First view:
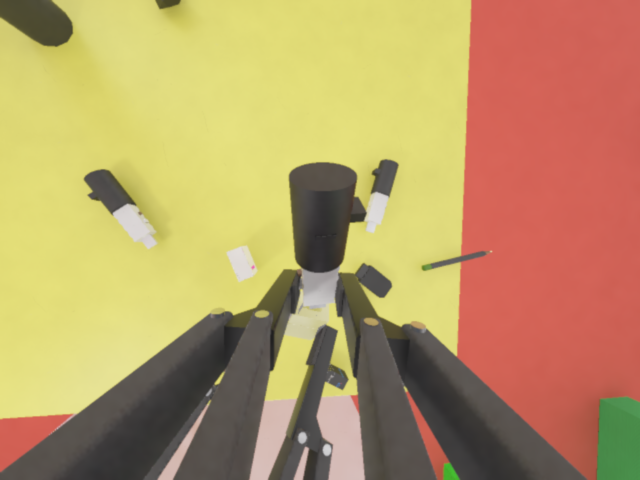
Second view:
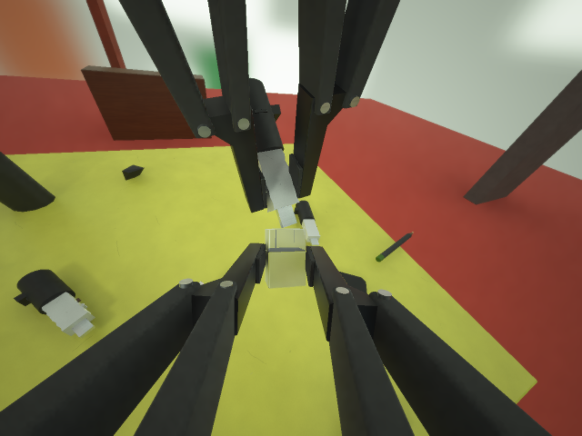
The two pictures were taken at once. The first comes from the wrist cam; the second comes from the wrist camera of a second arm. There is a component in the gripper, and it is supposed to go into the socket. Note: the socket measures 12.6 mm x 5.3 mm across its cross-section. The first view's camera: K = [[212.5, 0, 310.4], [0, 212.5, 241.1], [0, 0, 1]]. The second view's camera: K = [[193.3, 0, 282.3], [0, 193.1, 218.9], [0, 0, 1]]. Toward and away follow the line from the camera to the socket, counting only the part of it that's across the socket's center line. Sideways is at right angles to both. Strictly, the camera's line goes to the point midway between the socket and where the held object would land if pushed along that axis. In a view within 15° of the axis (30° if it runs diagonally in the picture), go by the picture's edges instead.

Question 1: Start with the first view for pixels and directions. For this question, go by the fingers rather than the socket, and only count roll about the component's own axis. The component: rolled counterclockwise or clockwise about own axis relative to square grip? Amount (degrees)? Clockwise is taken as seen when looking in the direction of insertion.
counterclockwise, 11.4°
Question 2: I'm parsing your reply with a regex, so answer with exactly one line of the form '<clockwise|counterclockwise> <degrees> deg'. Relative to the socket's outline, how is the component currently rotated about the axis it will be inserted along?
counterclockwise 11.1 deg
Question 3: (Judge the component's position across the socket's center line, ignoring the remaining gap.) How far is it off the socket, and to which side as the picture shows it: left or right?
3 mm to the right
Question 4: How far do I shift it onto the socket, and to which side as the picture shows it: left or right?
3 mm to the left
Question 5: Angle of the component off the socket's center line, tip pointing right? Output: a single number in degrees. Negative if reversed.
16.4
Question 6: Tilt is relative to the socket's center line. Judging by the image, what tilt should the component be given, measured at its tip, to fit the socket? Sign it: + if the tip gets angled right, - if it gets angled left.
-16.4°
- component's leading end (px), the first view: [317, 305]
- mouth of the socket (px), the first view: [312, 305]
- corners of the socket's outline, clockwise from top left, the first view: [303, 300], [320, 304], [320, 311], [303, 307]
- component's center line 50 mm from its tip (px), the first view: [319, 256]
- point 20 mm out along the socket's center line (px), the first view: [322, 291]
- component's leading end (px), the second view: [289, 225]
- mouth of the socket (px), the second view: [284, 229]
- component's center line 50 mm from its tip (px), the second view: [266, 155]
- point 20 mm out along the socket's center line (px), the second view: [284, 200]
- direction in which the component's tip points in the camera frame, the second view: [0.31, 0.95, 0.04]
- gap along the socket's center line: 2 mm
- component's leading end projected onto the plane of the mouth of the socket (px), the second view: [289, 229]
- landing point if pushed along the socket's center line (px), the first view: [316, 307]
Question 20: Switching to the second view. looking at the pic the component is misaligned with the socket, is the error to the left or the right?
to the right
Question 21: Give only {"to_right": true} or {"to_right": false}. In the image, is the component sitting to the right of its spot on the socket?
{"to_right": true}
